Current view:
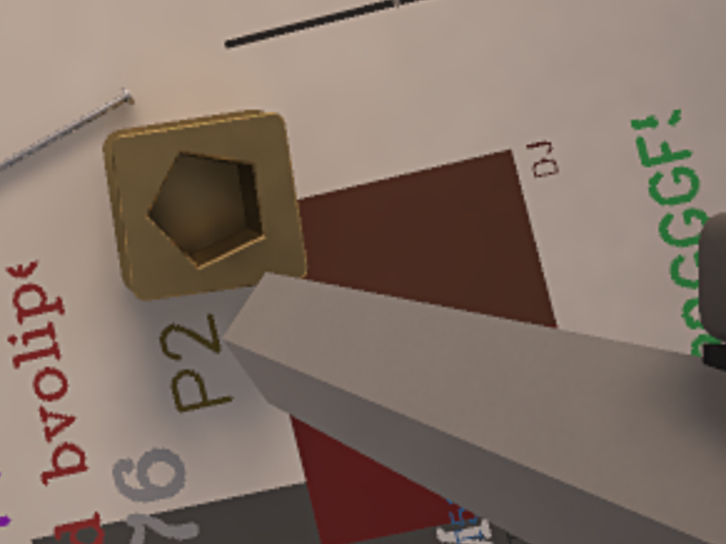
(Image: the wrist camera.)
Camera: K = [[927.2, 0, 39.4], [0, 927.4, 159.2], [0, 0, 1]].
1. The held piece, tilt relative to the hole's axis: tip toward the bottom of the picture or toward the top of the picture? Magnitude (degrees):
down, 2°

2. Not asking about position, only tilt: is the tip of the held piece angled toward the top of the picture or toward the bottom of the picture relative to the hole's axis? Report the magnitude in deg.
down, 2°

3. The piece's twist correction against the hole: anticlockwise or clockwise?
The twist correction is anticlockwise.

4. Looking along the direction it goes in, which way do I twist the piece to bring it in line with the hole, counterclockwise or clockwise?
Twist it 8° counterclockwise.

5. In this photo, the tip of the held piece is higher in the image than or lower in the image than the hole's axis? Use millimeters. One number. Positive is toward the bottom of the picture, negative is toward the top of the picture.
16.9

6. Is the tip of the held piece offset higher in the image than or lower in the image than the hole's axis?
lower

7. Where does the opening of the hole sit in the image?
(208, 207)

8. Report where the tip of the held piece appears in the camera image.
(286, 336)

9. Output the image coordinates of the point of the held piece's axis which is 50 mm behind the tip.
(524, 419)

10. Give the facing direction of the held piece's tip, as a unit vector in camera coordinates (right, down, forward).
[-0.16, 0.04, 0.99]

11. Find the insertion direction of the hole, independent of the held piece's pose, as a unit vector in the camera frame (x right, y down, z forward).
[0.09, 0.01, 1.00]

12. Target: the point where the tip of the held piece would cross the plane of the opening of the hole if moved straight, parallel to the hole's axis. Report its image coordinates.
(253, 301)

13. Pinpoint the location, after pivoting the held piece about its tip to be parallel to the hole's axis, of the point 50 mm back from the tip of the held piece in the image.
(386, 440)
